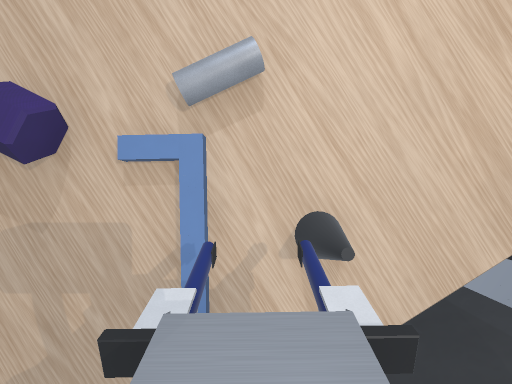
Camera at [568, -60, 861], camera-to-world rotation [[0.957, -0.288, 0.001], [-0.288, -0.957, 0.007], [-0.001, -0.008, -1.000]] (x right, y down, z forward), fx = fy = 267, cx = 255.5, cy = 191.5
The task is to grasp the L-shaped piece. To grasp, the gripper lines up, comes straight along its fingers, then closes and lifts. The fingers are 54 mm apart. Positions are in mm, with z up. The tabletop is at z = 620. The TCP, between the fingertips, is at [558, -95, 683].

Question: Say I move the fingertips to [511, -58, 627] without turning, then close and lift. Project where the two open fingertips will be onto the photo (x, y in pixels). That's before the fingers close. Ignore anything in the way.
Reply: [162, 210] and [224, 209]

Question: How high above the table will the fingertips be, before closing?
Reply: 7 mm

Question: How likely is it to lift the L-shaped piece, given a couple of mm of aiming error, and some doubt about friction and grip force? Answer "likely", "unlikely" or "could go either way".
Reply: likely

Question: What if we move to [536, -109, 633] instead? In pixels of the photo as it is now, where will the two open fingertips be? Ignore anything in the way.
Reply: [205, 260] and [268, 259]

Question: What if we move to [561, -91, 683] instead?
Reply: [219, 241] and [300, 240]

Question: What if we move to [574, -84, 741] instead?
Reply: [225, 241] and [346, 239]

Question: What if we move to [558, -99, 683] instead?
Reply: [218, 254] and [299, 253]

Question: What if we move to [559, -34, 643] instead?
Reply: [203, 166] and [269, 165]

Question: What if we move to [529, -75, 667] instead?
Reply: [174, 229] and [248, 228]

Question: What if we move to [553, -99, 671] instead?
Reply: [214, 251] and [289, 250]
